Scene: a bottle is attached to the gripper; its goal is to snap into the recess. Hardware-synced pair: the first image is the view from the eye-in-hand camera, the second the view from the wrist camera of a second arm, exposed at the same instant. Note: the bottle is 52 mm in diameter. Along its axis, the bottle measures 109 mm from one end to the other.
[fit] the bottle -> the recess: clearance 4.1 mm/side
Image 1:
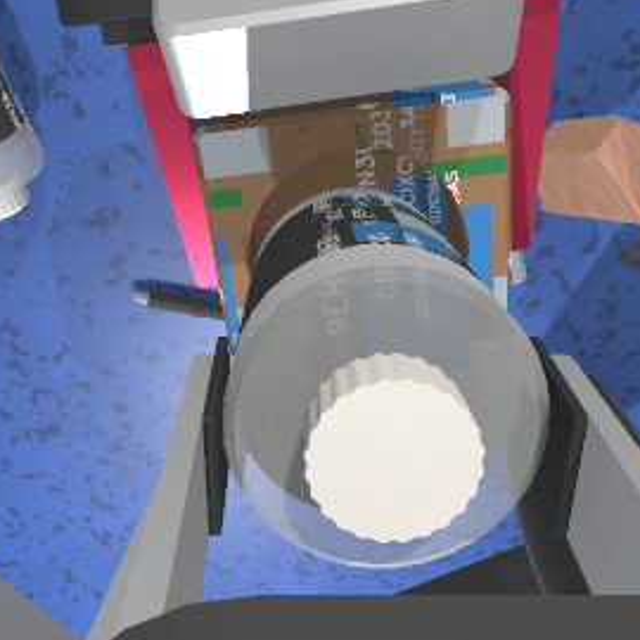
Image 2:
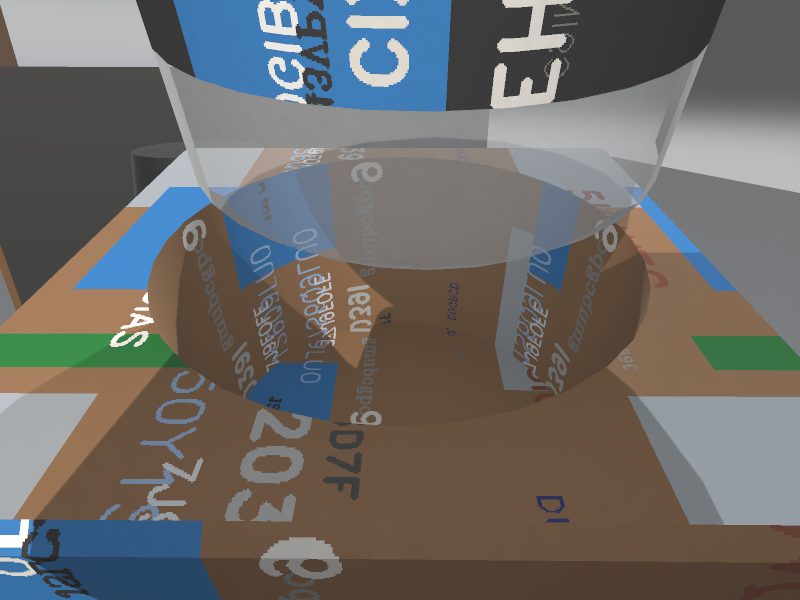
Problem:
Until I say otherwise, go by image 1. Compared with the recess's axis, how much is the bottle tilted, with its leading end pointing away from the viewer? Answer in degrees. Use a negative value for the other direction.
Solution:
+7.2
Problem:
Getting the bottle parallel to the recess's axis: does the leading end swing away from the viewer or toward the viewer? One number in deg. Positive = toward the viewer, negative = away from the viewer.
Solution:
+7.2
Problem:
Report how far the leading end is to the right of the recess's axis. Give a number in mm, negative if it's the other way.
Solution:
-3
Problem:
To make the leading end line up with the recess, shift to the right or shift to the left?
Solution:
Right
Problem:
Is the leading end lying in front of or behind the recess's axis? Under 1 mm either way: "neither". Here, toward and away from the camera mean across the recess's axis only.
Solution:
Behind
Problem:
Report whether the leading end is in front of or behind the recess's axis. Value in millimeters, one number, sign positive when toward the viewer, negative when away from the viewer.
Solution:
-3
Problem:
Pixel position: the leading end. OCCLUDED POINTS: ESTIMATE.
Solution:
(351, 287)
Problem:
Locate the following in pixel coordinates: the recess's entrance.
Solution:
(358, 259)
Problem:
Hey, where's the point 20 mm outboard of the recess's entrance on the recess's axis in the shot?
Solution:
(363, 285)
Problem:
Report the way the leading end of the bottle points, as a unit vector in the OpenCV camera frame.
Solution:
[0.01, -0.35, 0.94]
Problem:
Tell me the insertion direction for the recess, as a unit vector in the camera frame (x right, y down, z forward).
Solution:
[0.00, -0.47, 0.88]
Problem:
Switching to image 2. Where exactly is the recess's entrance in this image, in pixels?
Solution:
(398, 240)
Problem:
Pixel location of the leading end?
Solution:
(421, 141)
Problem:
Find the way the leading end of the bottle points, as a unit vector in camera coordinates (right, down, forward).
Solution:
[0.01, 0.72, 0.69]
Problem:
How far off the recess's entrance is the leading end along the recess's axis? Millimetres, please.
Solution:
12 mm
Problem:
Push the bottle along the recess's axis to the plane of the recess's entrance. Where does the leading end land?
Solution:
(419, 228)
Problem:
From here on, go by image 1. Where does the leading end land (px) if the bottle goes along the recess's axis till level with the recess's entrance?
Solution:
(349, 272)
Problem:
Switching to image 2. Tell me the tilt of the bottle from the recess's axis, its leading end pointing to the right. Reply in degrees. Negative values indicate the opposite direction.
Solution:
+0.4
